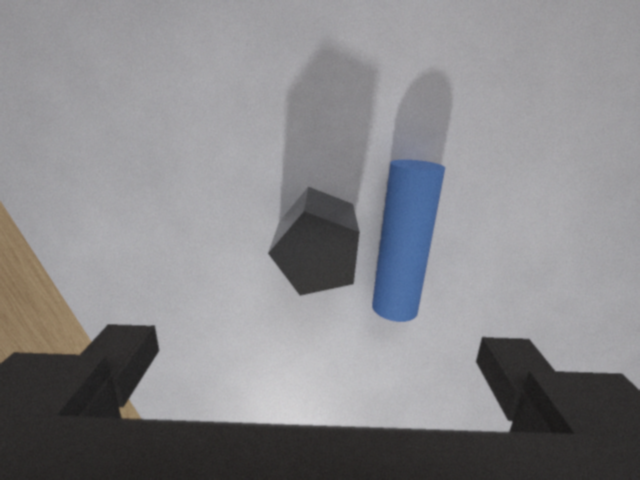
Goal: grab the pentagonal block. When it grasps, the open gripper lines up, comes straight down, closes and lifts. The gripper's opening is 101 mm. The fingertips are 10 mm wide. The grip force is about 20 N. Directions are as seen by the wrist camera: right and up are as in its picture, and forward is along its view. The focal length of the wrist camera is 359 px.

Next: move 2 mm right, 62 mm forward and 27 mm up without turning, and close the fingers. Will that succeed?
Yes
